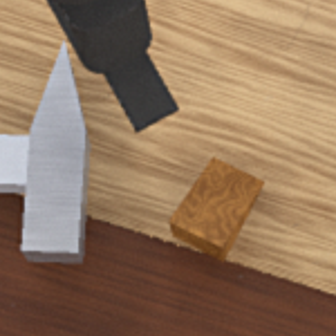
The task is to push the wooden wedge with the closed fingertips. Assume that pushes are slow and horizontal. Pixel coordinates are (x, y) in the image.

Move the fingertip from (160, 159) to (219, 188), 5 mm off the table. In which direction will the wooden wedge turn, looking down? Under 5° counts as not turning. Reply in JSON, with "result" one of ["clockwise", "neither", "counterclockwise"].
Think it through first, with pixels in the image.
In the image, it goes mostly right.
The center of mass is at (212, 215).
The push's line passes above the center of mass.
Pushing right, above the center of mass, turns it clockwise.
Answer: {"result": "clockwise"}
